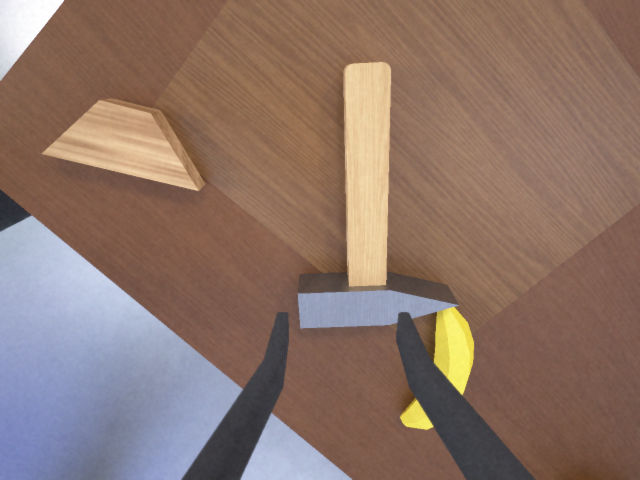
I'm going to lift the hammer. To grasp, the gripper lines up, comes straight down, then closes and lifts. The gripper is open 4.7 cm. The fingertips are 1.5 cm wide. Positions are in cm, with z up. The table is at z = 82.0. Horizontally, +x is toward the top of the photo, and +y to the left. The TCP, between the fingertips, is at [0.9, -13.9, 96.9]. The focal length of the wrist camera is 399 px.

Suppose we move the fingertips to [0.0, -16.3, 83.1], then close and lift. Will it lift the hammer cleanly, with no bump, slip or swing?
No

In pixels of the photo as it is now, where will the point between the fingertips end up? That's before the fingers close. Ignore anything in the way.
[365, 228]

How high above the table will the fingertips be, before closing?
1.1 cm
